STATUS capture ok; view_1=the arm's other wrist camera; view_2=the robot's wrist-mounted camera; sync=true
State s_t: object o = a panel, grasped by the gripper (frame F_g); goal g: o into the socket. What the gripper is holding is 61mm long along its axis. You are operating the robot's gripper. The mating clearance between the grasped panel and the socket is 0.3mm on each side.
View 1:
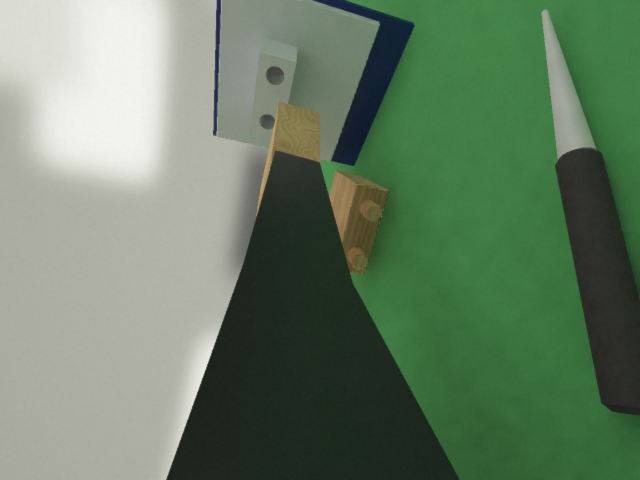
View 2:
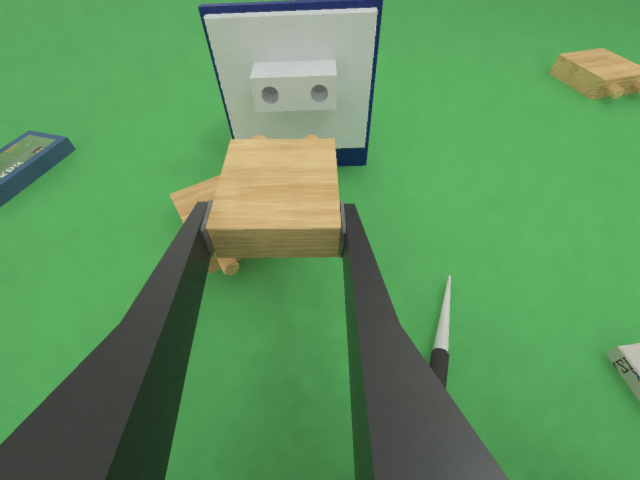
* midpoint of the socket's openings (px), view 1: (271, 100)
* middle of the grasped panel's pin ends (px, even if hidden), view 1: (288, 139)
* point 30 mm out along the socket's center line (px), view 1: (265, 134)
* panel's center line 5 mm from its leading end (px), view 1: (287, 146)
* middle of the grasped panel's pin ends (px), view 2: (285, 141)
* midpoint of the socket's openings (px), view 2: (294, 94)
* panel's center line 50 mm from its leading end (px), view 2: (278, 220)
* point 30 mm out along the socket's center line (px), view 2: (292, 128)
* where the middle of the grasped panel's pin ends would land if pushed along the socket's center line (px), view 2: (288, 115)
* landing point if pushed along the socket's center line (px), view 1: (290, 113)
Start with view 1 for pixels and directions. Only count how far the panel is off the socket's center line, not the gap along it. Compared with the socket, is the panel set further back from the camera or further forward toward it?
Further back
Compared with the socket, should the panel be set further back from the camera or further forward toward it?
Further forward
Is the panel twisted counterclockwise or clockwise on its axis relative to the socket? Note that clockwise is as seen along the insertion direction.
clockwise
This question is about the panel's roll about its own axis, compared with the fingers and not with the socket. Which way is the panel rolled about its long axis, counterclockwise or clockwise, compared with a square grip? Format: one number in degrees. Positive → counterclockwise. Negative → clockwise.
2
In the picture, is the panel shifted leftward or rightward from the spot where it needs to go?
It's shifted rightward.
